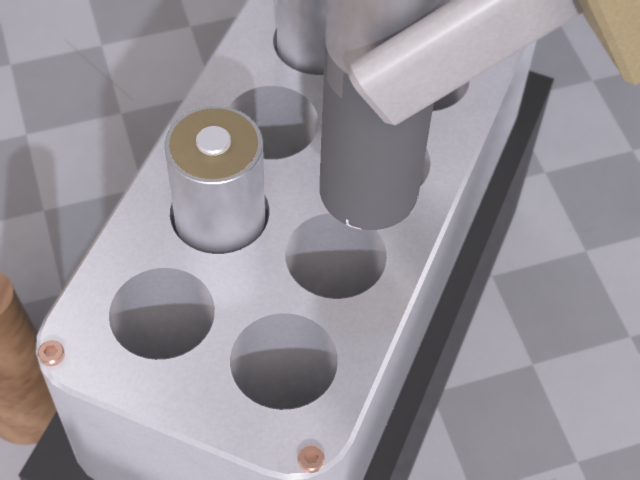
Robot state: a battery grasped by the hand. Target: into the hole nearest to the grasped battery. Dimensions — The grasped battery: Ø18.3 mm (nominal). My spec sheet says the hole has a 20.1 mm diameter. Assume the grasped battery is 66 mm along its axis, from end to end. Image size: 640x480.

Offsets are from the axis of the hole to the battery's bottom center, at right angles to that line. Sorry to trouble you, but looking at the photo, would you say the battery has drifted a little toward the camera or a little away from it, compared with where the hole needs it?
away
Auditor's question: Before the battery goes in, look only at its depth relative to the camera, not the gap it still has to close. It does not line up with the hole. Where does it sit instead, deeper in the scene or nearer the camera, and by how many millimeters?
Deeper in the scene, 1.8 mm
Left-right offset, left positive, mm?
-5.2 mm
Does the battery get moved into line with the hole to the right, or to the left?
left
